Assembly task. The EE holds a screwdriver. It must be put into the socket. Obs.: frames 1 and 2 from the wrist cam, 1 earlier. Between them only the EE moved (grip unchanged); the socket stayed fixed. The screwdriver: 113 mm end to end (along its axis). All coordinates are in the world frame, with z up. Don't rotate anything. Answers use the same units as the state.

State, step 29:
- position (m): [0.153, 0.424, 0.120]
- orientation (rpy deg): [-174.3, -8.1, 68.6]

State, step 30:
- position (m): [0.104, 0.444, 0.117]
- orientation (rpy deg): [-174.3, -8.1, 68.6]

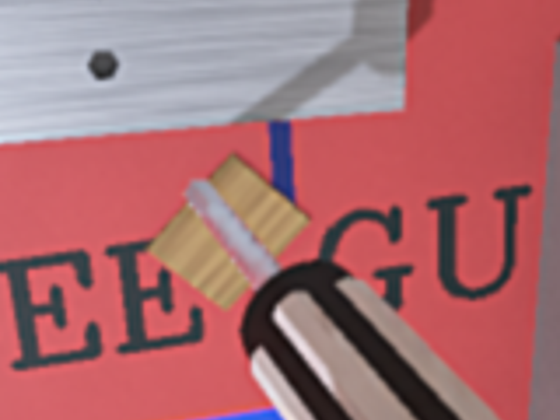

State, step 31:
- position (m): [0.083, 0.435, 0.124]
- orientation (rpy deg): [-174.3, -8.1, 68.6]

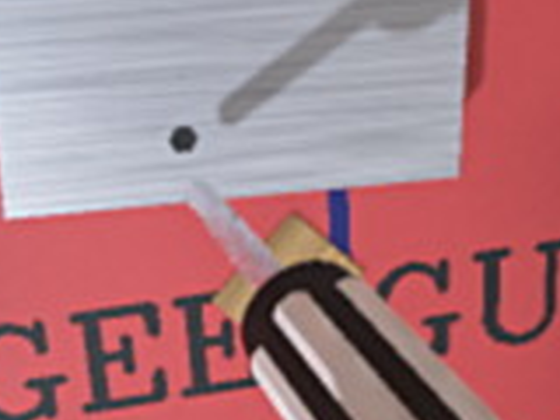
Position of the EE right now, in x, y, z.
[0.083, 0.435, 0.124]
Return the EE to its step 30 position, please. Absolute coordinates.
[0.104, 0.444, 0.117]
